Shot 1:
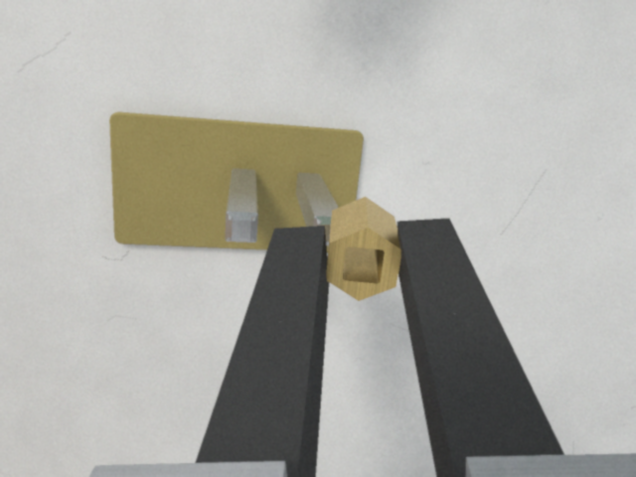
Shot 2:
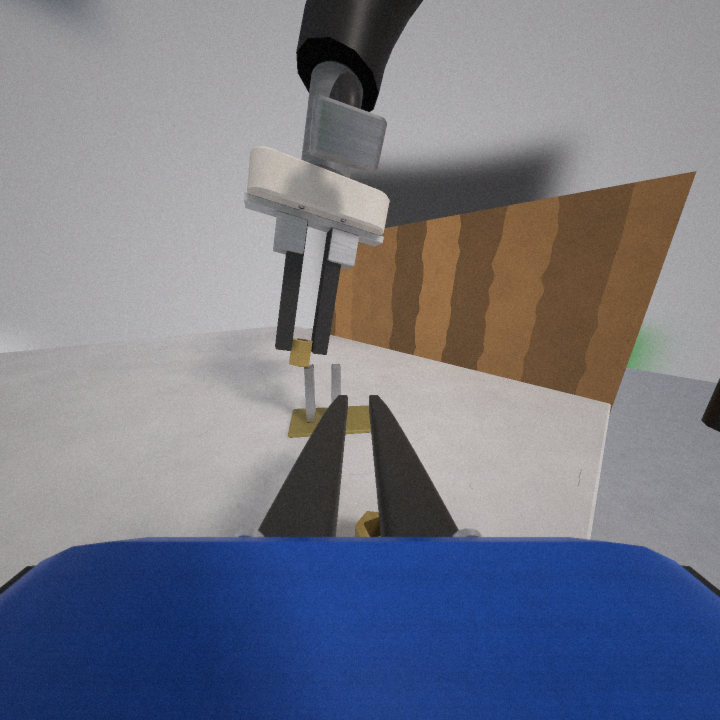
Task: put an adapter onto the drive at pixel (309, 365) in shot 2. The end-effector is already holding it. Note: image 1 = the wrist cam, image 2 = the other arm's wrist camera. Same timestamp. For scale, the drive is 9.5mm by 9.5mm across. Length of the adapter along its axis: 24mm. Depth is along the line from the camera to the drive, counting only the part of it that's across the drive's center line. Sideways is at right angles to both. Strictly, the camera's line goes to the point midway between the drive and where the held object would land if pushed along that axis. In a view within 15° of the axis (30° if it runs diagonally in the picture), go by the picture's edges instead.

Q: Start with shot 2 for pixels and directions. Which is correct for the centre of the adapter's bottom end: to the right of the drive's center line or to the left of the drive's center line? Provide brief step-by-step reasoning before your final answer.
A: Leading end at (299, 364), drive at (309, 365)
Gap along the axis ≈ 2.1 mm
Pushed straight on, it lands at (299, 366)
Its miss has a component of 9.8 px to the left
Scale that way ≈ 1.05 px/mm
Offset = 9.8 / 1.05 = 9.3 mm
So: Left
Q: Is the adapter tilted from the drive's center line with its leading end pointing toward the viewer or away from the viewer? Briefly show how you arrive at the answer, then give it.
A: If it were straight, the adapter would be seen about 73° from end-on
It's seen about 76° from end-on
Its tail end leans 76 - 73 = 3° away from the viewer, so its leading end points toward the viewer
So: Toward
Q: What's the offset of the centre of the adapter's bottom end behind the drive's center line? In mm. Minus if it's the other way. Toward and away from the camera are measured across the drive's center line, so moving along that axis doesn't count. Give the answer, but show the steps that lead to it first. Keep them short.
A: Shot 2: leading end at (299, 364), drive at (309, 365)
Shot 1: leading end at (361, 229), drive at (329, 233)
Let g be the gap along the axis, d the offset away from shot 2's camera, and s the offset to the right in shot 2
s ≈ -9.4 mm
In shot 2 it looks 1.4 mm out along the axis: 0.95 g + 0.3 d + 0.01 s = 1.4
In shot 1 it looks 2.8 mm out along the axis: 0.36 g + 0.85 d - 0.37 s = 2.8
Solving: g = 2.1 mm, d = -1.7 mm
So: -1.7
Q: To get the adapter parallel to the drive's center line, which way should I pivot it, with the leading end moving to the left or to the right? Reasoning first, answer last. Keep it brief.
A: Leading end at (299, 364)
20 mm back along its center line: (301, 344)
If it were straight, that would be at (298, 344)
The difference has a component of 3.8 px to the right
At about 1.08 px/mm, that's 3.8 / 1.08 = 3.5 mm
Its tail end leans asin(3.5 / 20) = 10° that way, so its leading end points to the left
So: Right
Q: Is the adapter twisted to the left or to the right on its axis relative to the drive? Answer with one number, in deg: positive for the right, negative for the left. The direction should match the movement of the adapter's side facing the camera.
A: +1
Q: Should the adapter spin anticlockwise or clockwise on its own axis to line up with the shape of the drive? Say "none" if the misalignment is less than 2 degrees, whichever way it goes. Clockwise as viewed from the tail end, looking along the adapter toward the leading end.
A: none
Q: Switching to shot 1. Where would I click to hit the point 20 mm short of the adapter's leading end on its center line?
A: (362, 258)
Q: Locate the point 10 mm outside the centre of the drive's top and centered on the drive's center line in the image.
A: (334, 245)
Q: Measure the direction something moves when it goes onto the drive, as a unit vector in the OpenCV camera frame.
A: [-0.12, -0.34, 0.93]
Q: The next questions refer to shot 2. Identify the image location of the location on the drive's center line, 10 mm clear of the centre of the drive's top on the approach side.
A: (308, 355)
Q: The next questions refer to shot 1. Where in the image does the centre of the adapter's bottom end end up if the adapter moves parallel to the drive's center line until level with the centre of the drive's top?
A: (359, 227)
